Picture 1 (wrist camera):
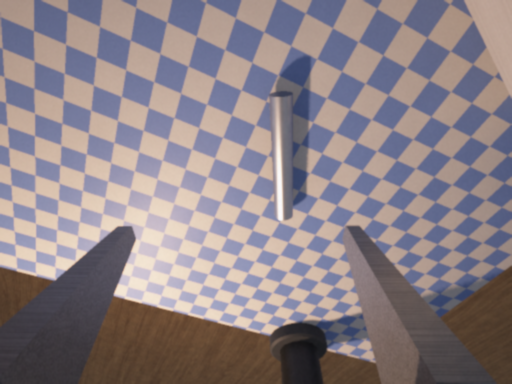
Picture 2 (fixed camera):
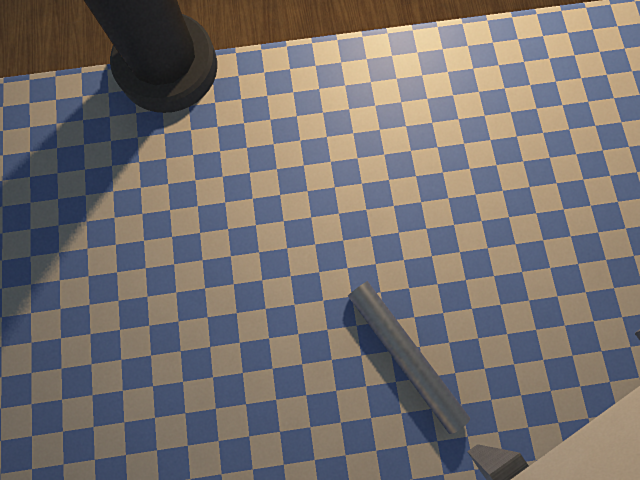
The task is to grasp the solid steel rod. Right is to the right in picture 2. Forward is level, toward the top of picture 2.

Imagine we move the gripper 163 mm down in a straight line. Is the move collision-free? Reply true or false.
false
